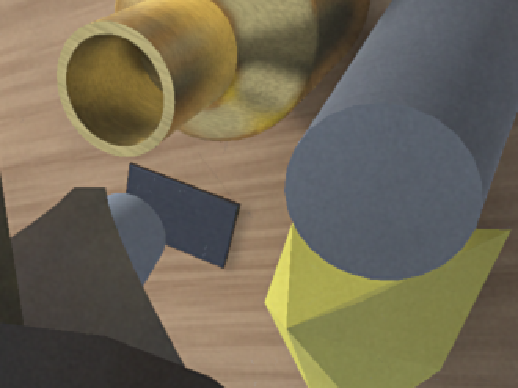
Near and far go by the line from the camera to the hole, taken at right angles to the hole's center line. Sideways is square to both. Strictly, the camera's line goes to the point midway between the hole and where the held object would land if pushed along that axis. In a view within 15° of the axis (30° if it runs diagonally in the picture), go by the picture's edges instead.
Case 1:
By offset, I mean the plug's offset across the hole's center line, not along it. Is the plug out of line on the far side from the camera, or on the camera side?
On the far side from the camera, 13.3 mm.

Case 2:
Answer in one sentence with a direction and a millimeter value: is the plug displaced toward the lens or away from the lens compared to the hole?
It is displaced 13.3 mm away from the lens.

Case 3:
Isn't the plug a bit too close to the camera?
No

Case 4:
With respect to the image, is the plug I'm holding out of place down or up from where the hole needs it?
down
